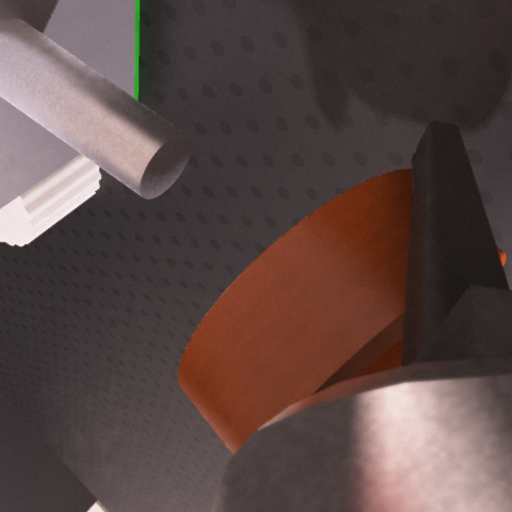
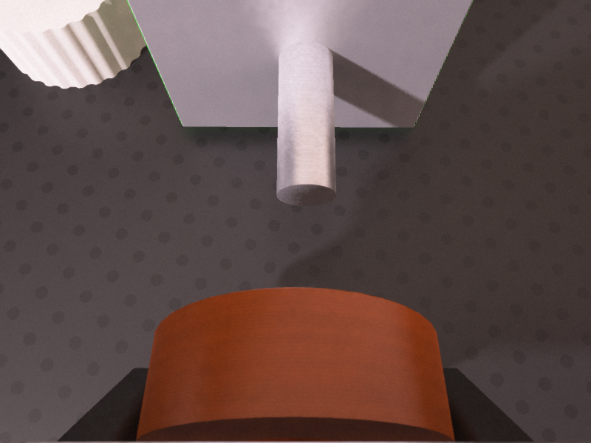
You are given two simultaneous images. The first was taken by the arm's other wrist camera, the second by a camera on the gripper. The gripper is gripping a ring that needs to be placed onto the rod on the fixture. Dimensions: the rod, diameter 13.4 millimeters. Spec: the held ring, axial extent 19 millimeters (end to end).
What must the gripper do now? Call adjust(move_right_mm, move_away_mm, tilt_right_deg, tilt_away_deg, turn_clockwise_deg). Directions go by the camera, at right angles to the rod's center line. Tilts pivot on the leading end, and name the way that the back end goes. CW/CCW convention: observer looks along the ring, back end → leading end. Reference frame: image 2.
adjust(2.3, 1.4, 0, 15, 0)
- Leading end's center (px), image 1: [312, 287]
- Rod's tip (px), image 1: [166, 167]
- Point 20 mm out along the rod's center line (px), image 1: [258, 232]
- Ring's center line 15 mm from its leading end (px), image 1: [369, 352]
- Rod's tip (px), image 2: [306, 195]
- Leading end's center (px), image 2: [295, 347]
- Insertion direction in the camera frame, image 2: [0.00, -0.95, 0.32]
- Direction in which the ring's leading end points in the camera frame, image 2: [0.00, -0.83, 0.56]
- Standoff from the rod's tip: 33.0 mm
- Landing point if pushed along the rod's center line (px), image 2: [296, 193]
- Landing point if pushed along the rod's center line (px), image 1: [160, 180]
